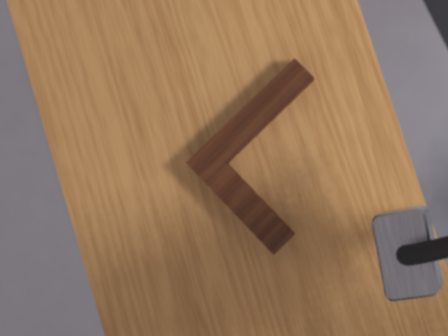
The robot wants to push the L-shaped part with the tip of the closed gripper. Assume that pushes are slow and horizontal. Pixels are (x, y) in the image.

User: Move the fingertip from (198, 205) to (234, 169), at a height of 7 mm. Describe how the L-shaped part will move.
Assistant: It slides along with almost no turn.
